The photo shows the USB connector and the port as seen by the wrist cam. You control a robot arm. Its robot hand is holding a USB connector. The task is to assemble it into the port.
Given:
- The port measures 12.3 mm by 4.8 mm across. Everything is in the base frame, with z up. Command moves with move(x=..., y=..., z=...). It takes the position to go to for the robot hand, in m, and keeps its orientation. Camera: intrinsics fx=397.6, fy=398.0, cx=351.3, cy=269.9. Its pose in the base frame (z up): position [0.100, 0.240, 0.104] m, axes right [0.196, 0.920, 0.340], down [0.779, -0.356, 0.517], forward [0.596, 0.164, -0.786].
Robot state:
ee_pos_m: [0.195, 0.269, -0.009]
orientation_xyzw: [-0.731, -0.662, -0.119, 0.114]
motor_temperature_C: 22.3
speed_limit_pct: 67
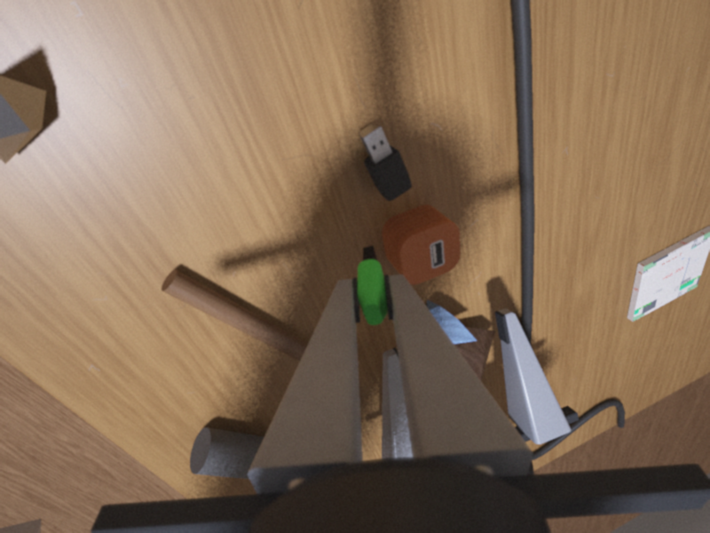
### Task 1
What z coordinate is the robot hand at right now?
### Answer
-0.009 m
